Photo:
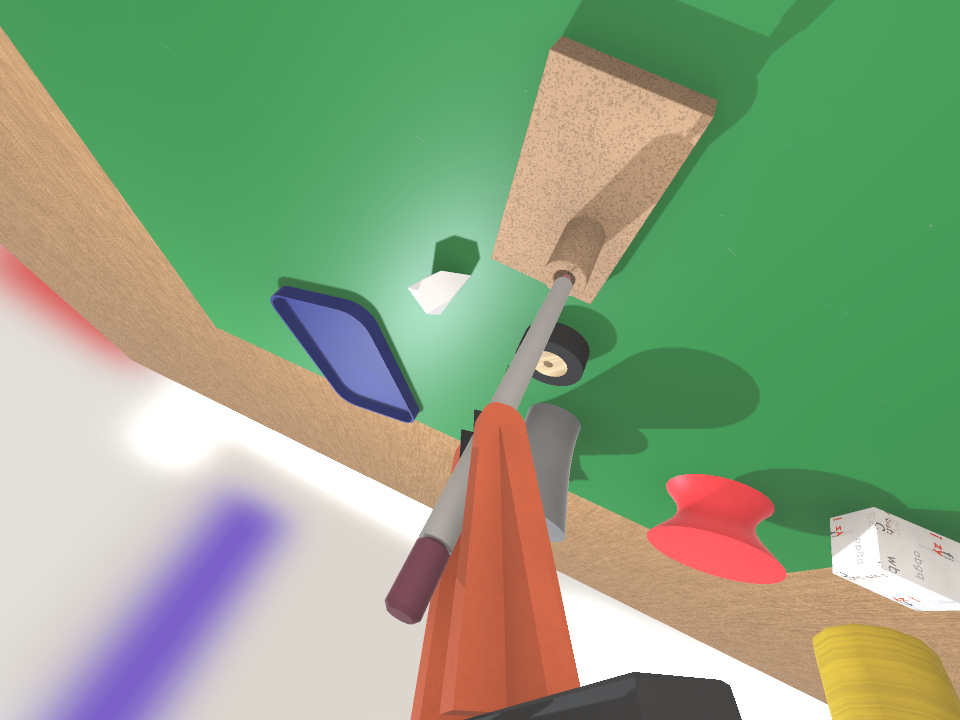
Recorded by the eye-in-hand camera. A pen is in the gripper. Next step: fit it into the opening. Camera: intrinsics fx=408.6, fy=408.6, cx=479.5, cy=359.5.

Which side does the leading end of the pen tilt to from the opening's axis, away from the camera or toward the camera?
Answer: away
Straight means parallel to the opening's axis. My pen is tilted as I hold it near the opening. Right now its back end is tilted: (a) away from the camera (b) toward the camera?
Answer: b
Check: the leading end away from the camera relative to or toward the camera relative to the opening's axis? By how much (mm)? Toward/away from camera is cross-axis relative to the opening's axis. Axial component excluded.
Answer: toward, 4.7 mm
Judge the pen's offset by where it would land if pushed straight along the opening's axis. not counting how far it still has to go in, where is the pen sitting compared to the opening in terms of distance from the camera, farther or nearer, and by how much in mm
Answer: nearer, 4.7 mm
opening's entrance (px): [564, 279]
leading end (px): [568, 273]
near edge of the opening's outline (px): [567, 271]
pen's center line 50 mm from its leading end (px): [538, 335]
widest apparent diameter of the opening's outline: 22 px
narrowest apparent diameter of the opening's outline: 17 px
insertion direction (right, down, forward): [0.40, -0.75, 0.53]
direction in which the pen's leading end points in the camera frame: [0.37, -0.59, 0.72]
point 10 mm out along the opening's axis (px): [557, 293]
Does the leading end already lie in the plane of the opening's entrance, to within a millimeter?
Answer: yes
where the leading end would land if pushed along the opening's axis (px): [569, 272]
